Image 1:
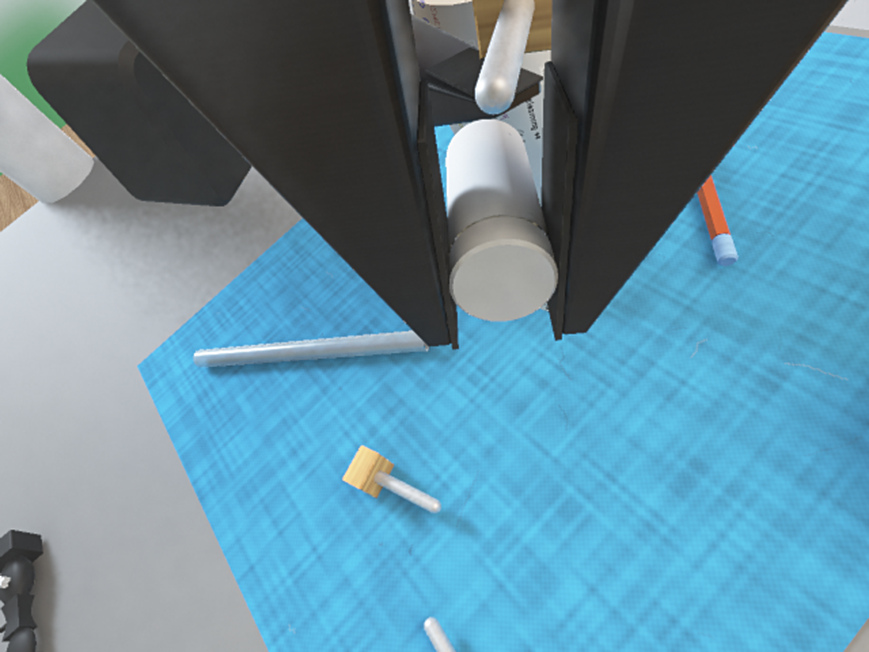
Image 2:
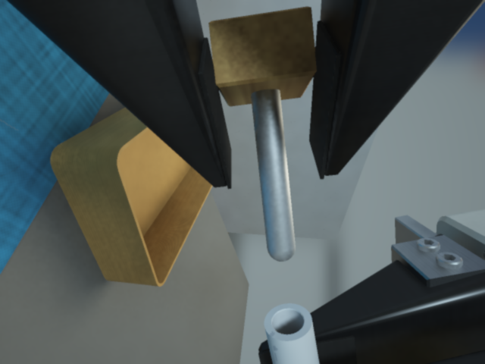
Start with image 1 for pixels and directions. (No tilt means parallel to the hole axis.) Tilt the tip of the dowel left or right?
Right

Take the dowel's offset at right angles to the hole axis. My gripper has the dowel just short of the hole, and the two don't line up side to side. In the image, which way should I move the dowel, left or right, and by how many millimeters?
Left, 1.9 mm

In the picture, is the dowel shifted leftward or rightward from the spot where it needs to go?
It's shifted rightward.

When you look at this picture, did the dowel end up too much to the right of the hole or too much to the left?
right

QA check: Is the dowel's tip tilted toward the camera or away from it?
The tip is tilted 4° away from the camera.

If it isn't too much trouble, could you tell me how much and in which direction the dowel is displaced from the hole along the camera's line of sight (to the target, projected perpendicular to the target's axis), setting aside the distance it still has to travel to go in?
1.2 mm toward the camera
